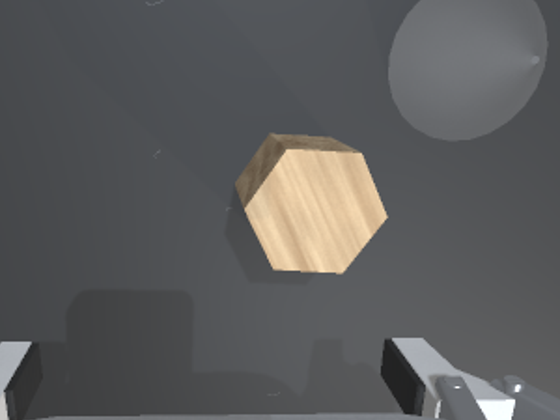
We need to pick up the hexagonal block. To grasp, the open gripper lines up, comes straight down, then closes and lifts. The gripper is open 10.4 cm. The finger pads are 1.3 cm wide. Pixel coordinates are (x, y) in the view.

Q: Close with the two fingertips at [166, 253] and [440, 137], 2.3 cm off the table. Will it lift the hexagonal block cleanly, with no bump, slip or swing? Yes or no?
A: Yes
